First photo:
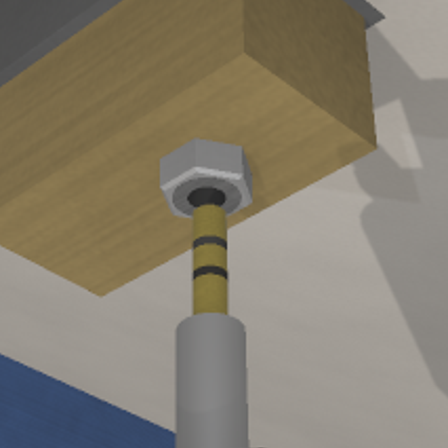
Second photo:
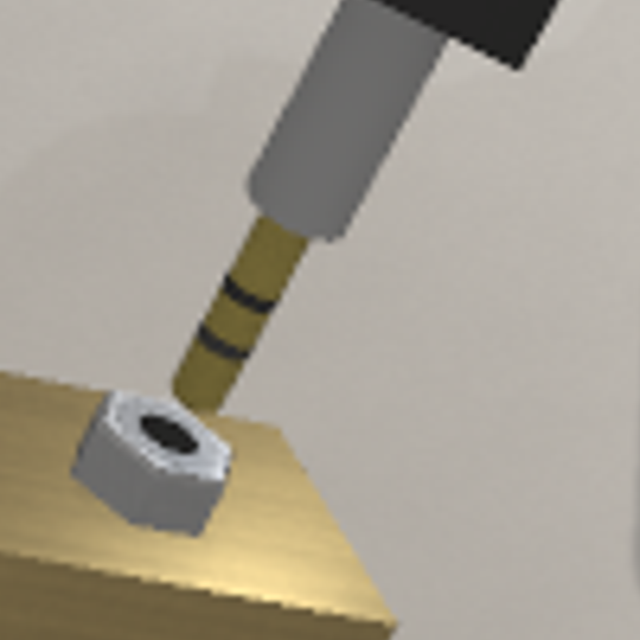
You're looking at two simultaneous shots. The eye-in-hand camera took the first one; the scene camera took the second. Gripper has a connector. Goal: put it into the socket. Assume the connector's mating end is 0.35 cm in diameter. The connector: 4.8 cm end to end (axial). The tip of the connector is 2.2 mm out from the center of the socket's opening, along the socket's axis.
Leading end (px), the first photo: (209, 210)
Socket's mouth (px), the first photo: (206, 198)
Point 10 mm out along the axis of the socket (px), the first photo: (207, 280)
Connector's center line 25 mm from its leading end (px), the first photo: (212, 435)
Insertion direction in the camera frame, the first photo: [0.00, -0.82, 0.57]
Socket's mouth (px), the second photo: (168, 434)
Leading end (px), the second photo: (192, 401)
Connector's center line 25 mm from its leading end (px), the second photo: (379, 49)
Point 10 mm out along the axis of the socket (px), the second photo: (240, 297)
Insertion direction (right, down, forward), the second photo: [-0.40, 0.69, 0.61]
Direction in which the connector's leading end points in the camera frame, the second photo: [-0.40, 0.69, 0.61]
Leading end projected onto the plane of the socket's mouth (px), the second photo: (176, 432)
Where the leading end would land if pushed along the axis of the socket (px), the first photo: (209, 192)

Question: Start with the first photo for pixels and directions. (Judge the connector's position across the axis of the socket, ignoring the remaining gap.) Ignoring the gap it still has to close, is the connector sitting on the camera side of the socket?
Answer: Yes

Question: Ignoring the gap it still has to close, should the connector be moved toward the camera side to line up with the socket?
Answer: No

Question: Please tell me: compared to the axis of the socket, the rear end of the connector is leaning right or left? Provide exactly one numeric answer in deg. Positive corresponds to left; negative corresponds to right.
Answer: 0
